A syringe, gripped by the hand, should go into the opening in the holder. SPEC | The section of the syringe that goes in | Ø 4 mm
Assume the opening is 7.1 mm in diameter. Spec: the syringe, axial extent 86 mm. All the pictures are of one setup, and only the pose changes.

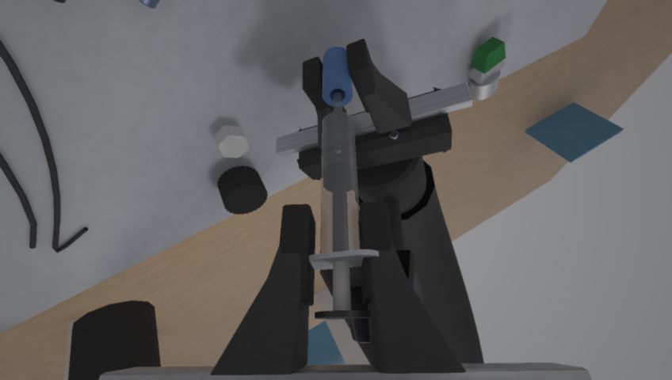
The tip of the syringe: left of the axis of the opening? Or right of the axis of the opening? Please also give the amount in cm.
0.00 cm
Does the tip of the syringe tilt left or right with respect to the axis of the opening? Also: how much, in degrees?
0.0°
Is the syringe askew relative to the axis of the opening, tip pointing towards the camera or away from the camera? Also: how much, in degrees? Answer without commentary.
0.0°
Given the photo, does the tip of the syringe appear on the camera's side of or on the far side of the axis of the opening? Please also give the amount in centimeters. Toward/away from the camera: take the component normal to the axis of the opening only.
0.00 cm
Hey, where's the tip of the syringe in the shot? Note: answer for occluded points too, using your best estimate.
(337, 95)
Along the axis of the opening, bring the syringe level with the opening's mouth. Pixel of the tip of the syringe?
(337, 95)
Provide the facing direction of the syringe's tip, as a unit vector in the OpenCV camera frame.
[-0.01, -0.88, 0.47]

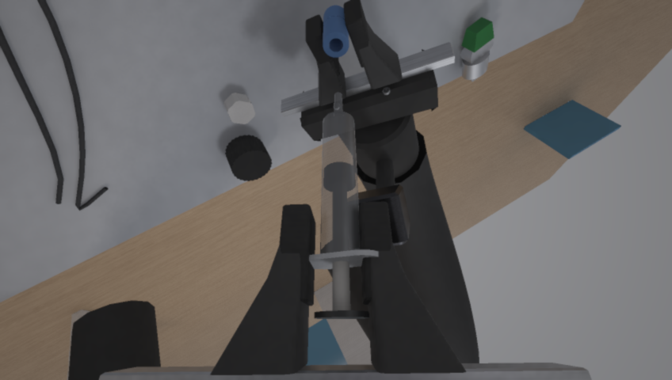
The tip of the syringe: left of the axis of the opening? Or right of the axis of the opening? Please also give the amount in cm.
right, 0.05 cm
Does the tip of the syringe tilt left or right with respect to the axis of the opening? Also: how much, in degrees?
right, 0.3°
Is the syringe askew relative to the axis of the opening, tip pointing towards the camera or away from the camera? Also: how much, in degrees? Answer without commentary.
towards, 0.2°
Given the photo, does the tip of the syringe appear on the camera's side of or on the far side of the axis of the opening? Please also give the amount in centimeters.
camera's side, 0.14 cm
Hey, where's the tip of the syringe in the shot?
(338, 95)
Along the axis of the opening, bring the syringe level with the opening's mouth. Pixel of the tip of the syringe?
(337, 42)
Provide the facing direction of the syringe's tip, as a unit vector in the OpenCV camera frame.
[-0.01, -0.88, 0.47]

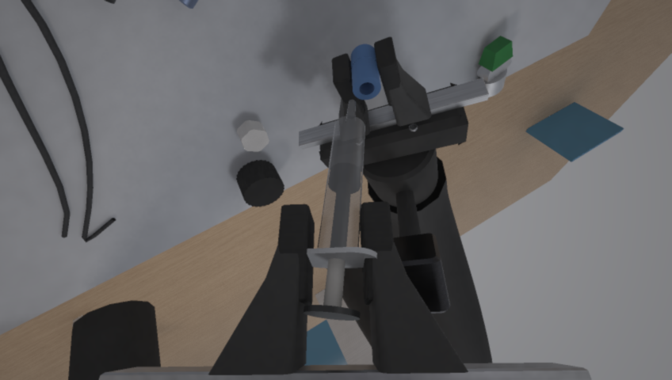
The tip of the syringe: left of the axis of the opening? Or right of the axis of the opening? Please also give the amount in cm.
left, 0.70 cm
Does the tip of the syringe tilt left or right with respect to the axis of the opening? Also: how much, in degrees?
right, 5.7°
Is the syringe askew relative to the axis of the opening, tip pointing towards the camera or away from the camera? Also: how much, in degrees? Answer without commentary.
away, 4.8°
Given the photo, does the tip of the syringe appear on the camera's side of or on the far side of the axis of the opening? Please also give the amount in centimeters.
camera's side, 0.25 cm
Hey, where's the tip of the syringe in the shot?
(352, 102)
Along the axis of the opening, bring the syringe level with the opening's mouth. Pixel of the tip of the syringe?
(351, 86)
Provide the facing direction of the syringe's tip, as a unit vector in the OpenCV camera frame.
[0.10, -0.85, 0.53]
